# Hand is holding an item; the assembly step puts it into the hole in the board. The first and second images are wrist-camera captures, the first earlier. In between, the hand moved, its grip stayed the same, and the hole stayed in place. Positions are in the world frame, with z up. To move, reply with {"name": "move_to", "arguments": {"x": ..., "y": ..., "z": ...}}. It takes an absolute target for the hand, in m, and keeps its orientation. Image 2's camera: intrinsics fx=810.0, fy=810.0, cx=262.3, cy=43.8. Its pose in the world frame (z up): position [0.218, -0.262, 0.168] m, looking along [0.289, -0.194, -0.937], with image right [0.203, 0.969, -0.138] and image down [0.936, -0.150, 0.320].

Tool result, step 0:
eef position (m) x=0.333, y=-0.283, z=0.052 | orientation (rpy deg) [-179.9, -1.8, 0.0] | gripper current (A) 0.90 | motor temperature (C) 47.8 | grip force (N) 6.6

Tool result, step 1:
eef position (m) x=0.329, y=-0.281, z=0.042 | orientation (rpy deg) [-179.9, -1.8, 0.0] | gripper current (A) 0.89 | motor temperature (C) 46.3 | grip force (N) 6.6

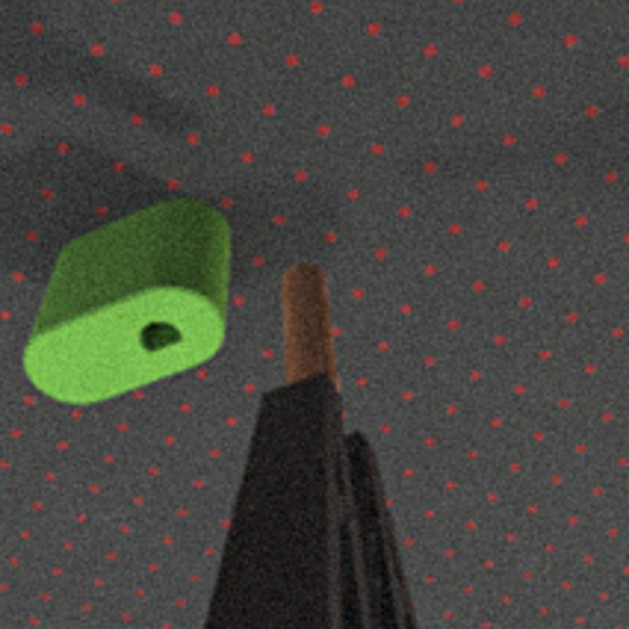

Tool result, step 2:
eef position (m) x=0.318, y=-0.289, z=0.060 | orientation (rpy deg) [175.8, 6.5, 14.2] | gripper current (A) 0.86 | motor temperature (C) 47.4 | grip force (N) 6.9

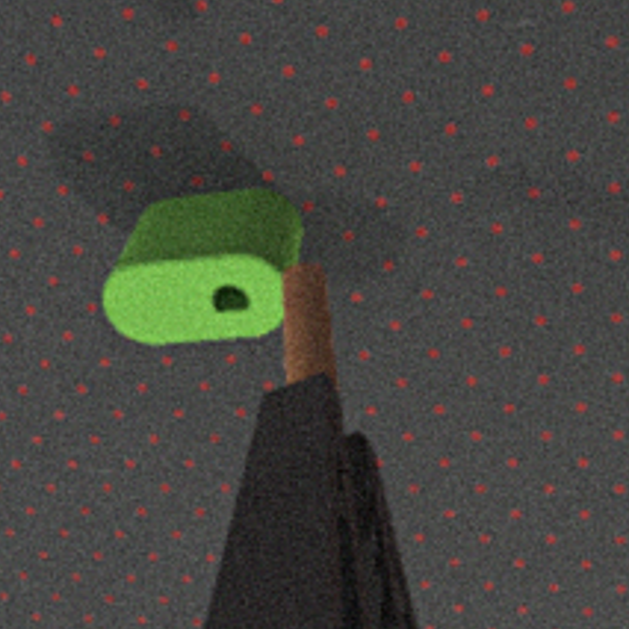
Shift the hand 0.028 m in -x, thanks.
{"name": "move_to", "arguments": {"x": 0.290, "y": -0.289, "z": 0.060}}
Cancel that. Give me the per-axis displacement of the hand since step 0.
x=-0.015, y=-0.006, z=0.008
